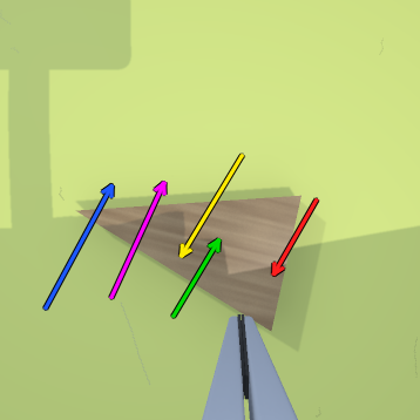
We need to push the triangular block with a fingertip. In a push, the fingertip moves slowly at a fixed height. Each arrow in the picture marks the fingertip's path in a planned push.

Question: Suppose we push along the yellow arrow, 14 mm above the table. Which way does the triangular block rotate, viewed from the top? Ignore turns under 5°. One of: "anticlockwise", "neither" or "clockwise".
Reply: anticlockwise

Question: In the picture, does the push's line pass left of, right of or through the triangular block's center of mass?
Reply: Left of it

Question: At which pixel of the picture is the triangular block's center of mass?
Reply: [216, 243]

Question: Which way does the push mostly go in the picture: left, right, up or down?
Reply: down

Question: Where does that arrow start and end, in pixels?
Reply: From [242, 155] to [181, 255]
